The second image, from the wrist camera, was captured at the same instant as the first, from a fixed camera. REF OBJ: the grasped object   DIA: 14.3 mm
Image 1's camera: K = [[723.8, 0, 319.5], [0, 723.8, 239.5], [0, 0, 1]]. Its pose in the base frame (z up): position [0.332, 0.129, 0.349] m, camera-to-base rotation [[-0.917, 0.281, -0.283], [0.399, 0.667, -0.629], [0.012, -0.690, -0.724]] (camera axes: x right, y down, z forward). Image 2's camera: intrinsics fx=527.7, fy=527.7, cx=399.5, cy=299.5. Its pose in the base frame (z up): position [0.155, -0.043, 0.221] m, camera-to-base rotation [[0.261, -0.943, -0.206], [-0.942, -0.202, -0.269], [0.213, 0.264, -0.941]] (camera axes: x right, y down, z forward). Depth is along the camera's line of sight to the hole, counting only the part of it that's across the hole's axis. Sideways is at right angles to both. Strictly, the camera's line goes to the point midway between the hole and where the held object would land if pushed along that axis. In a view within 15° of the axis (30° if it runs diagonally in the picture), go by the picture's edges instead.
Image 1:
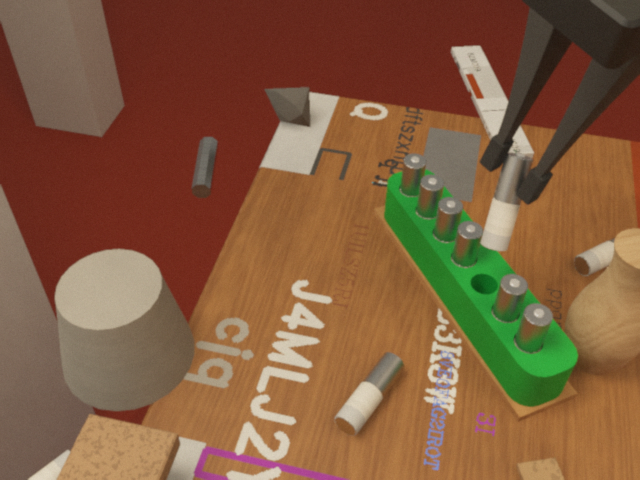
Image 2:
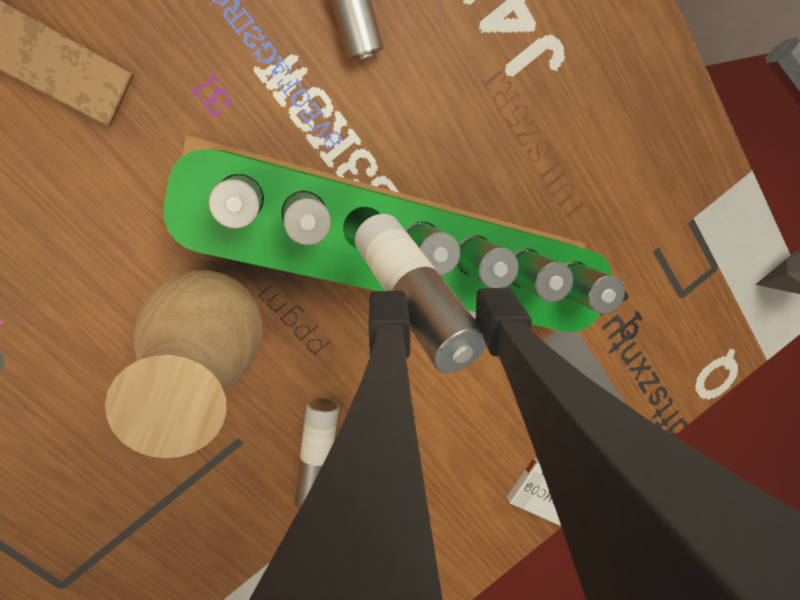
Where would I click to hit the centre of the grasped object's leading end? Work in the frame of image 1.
[493, 246]
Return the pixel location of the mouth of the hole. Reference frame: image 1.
[484, 284]
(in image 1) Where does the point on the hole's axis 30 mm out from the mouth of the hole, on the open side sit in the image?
[493, 248]
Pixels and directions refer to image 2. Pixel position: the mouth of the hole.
[364, 228]
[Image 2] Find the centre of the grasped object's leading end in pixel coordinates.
[377, 234]
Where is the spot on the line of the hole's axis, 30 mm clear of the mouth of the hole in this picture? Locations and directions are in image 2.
[379, 242]
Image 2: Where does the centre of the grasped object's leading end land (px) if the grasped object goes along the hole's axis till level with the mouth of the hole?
[360, 220]
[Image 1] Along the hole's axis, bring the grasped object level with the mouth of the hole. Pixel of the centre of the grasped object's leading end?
[482, 288]
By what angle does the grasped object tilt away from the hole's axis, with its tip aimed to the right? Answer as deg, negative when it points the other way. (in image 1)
-1
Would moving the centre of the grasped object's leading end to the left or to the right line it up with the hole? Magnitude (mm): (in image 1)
0.3 mm right
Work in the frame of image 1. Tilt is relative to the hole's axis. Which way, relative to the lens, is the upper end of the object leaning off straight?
Away from the lens
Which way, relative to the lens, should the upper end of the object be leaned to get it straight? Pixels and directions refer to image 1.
Toward the lens
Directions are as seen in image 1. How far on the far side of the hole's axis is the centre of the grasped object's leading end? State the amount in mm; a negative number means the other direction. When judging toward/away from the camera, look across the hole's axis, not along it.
-3.3
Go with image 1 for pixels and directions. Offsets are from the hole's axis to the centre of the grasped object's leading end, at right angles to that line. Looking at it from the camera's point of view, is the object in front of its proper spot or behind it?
front
